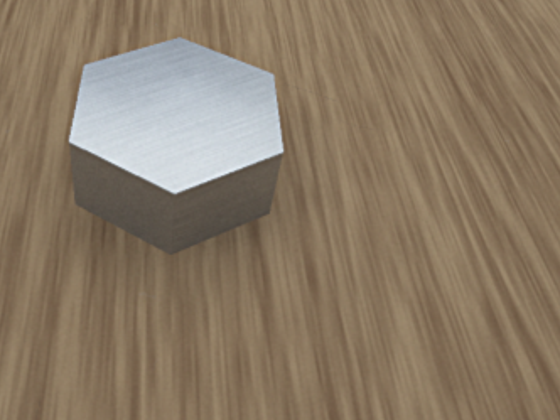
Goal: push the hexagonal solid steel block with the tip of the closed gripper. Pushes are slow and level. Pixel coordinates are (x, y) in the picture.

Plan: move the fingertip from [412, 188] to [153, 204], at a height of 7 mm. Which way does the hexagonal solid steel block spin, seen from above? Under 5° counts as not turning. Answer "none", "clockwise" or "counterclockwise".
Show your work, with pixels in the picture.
In the picture, it goes mostly left.
The center of mass is at [175, 138]. Projected to the push's height, it's at [174, 152].
The push's line passes below the center of mass.
Pushing left, below the center of mass, turns it clockwise.
Answer: clockwise
